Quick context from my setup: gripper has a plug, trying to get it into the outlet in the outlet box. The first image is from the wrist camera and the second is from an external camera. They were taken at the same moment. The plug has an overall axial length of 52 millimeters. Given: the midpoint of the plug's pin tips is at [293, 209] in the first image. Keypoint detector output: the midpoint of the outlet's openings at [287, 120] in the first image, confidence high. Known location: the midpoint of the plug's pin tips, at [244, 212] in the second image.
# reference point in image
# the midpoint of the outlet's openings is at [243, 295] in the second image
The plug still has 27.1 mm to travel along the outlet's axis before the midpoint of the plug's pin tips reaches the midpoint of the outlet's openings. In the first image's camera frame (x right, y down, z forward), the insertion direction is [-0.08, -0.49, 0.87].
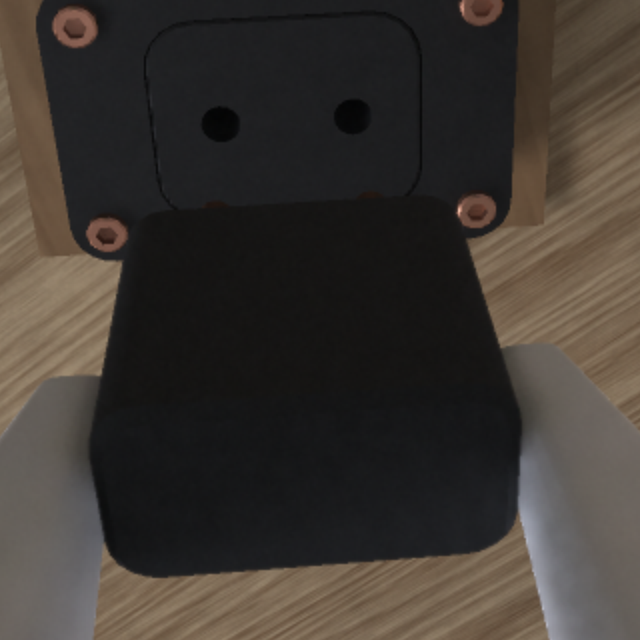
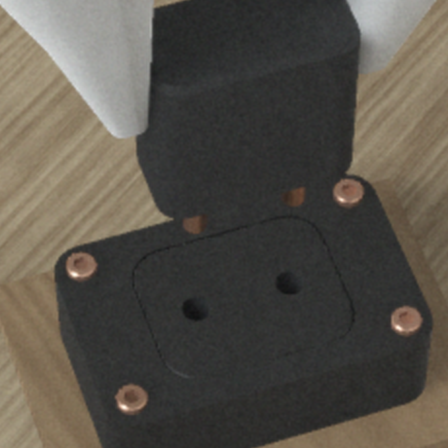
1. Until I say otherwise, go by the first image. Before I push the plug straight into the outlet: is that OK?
Yes. It's lined up and straight, so guide it straight in.
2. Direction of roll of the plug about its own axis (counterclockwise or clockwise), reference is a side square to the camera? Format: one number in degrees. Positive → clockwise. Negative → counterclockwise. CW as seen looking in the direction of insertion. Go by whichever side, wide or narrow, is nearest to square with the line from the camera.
-0.1
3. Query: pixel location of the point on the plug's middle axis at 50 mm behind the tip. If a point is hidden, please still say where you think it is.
[310, 479]
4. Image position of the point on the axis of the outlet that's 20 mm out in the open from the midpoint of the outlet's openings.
[291, 183]
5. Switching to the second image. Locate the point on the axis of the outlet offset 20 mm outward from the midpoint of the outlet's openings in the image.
[243, 234]
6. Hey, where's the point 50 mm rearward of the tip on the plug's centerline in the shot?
[245, 34]
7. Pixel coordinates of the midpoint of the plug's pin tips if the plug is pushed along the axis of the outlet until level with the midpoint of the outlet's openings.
[243, 295]
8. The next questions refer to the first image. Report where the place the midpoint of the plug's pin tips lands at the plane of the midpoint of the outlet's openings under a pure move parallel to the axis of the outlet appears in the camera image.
[287, 120]
